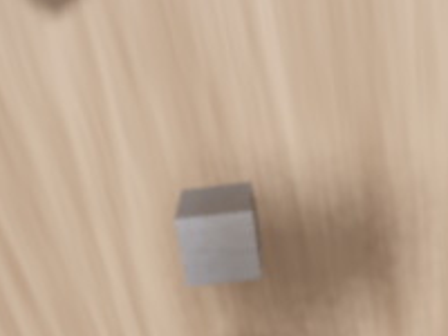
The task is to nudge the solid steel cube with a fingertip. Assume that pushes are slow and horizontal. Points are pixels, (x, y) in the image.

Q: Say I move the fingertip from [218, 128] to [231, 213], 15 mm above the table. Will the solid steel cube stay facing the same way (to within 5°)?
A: No
